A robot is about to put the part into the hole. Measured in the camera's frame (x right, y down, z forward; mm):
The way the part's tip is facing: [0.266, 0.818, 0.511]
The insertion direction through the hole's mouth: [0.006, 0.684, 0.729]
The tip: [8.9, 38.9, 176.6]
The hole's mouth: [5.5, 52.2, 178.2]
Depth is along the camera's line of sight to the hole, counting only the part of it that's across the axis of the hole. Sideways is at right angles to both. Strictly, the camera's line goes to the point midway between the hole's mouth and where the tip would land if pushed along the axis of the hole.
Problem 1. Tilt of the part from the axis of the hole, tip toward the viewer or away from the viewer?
Toward
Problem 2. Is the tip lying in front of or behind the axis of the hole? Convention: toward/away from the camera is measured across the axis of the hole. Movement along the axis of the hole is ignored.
Behind
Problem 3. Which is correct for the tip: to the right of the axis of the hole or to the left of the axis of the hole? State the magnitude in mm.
Right, 2.9 mm
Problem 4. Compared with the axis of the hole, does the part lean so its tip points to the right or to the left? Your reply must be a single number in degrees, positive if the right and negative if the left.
16
